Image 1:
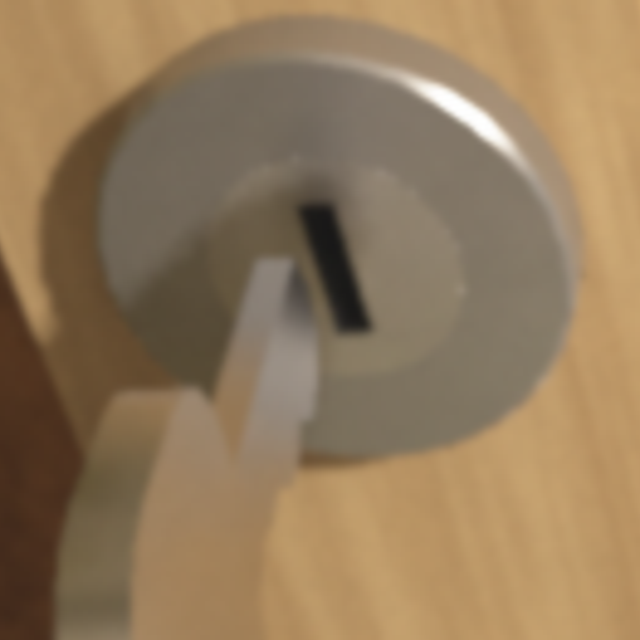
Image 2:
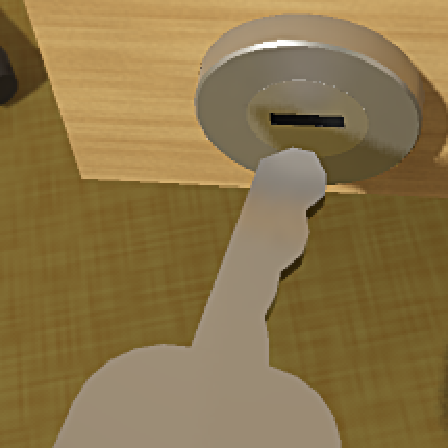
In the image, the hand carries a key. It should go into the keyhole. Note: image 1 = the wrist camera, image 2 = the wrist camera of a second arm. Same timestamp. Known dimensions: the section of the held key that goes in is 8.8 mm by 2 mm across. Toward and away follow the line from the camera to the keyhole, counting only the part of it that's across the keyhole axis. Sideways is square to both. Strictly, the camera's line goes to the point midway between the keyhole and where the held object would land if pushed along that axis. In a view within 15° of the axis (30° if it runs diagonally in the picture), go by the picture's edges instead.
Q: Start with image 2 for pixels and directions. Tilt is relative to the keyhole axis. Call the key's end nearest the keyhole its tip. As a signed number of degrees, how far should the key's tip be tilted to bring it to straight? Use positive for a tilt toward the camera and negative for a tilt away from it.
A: +5°
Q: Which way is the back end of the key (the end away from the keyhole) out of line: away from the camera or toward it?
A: Toward it
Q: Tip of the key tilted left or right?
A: Right
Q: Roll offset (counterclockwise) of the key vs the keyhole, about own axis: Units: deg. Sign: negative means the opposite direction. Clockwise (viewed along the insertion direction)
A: -5
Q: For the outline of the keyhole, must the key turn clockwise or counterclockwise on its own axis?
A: Counterclockwise
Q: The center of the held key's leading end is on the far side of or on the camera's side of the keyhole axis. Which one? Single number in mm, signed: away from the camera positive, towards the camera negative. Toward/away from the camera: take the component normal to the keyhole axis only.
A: 1.6
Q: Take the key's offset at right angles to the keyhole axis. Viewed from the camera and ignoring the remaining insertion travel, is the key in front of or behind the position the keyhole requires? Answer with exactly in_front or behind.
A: behind
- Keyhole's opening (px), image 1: (335, 269)
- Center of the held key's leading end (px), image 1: (294, 308)
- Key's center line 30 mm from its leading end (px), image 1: (222, 568)
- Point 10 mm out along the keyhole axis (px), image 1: (303, 367)
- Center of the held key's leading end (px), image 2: (302, 155)
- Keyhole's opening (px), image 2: (307, 120)
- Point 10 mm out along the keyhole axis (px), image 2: (297, 187)
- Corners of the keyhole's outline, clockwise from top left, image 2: (269, 112), (343, 115), (344, 127), (270, 124)
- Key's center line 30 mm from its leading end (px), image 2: (231, 364)
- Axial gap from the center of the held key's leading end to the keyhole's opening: 4.1 mm
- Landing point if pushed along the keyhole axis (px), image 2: (306, 128)
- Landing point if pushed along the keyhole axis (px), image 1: (308, 269)
